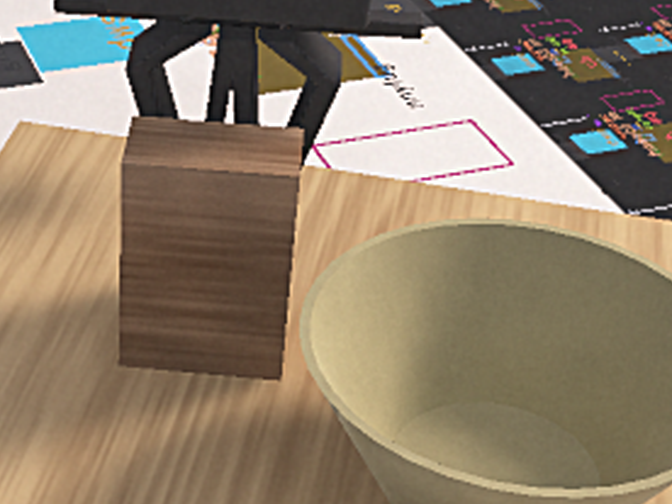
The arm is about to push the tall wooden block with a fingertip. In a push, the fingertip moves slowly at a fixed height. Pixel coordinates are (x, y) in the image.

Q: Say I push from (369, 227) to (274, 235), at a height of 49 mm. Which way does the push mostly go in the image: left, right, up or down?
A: left

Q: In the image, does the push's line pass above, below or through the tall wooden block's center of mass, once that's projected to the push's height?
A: Through it

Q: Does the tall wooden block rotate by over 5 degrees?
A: No.
